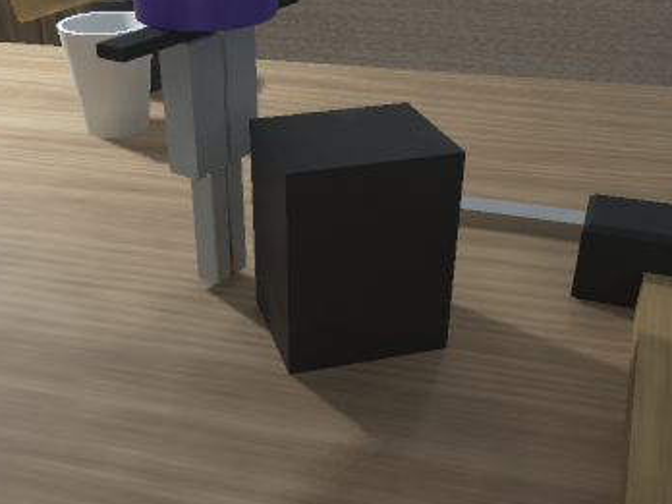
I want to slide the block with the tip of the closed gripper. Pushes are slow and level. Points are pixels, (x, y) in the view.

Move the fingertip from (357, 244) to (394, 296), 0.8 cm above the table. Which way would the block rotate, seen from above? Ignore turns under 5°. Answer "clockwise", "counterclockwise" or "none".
clockwise
